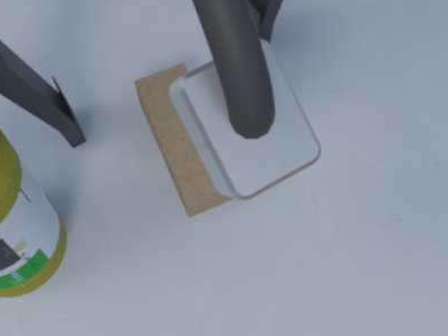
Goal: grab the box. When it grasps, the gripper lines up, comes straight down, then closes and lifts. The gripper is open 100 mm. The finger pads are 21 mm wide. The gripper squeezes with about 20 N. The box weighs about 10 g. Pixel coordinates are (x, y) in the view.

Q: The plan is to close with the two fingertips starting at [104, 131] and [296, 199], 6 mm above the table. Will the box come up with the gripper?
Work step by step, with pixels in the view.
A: Way in: clear.
The fingers overlap it by 19 mm from their tips.
Width at the pads: 43 mm
Once gripped, the pads press on it head-on.
Weight: about 10 g
Center of mass: [186, 138], 11 mm horizontally from the middle of where it's gripped
The pads can hold that.
Answer: Yes.
